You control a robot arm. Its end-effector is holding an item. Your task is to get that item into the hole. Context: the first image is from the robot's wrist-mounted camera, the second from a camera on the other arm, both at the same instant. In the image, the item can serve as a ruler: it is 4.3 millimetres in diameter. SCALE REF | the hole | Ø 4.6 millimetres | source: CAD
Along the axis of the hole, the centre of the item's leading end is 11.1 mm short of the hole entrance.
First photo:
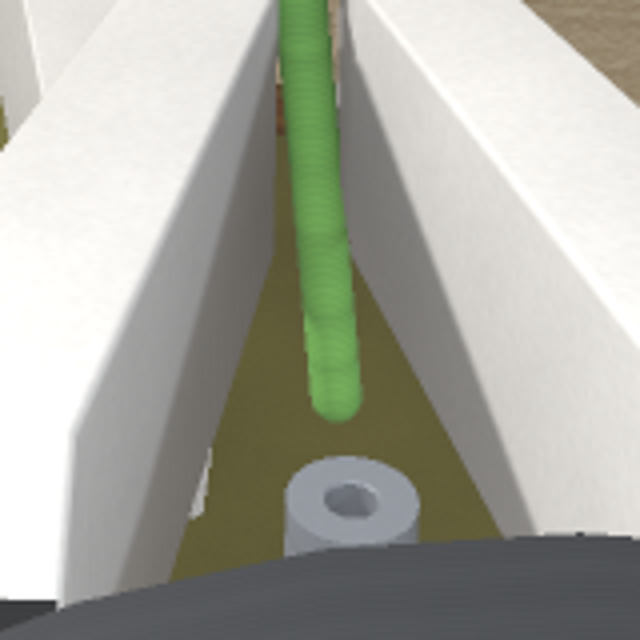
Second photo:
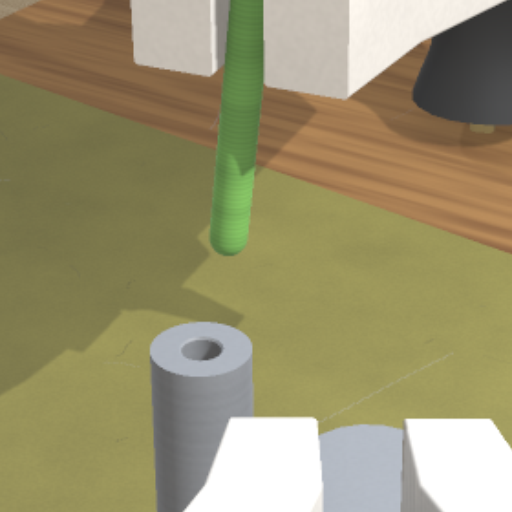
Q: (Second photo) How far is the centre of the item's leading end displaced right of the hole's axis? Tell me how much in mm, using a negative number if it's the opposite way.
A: +3.1
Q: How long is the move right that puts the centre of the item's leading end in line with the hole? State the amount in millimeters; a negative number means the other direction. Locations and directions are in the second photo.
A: -3.1
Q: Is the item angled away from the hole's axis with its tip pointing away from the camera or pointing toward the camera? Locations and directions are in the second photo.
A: away
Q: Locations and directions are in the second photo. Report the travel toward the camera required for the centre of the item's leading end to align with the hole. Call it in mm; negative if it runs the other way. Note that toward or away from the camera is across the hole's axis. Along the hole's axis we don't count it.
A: +2.3
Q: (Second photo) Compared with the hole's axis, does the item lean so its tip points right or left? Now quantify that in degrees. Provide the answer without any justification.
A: 5° left
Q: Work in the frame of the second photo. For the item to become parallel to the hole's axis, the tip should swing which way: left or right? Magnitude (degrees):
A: 5° right
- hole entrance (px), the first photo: [352, 499]
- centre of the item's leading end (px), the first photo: [338, 417]
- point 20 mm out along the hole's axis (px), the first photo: [358, 303]
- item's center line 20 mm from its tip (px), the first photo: [319, 212]
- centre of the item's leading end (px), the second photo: [226, 253]
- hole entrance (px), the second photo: [201, 348]
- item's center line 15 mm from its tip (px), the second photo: [238, 134]
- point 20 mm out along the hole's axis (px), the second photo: [197, 192]
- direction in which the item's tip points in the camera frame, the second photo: [-0.08, 0.85, 0.52]
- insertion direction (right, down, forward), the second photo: [0.01, 0.87, 0.49]
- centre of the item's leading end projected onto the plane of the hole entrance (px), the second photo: [228, 337]
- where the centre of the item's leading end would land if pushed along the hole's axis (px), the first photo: [335, 525]
